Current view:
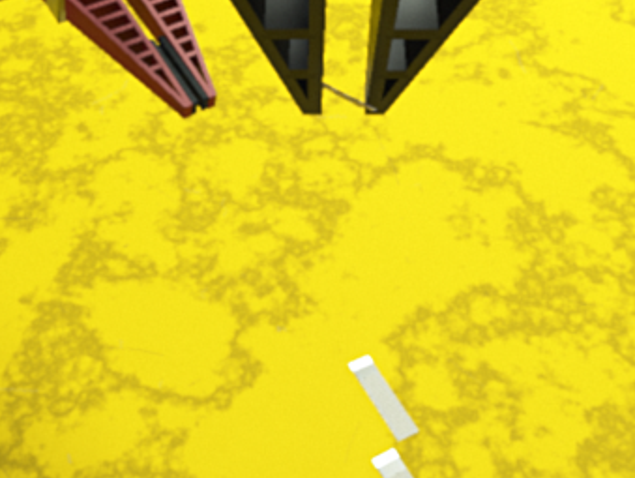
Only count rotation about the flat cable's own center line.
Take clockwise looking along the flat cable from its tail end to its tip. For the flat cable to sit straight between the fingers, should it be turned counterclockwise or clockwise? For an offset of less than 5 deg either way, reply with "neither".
counterclockwise

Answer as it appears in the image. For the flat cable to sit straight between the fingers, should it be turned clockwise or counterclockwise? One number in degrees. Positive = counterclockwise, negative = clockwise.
27

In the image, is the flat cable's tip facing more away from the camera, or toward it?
away
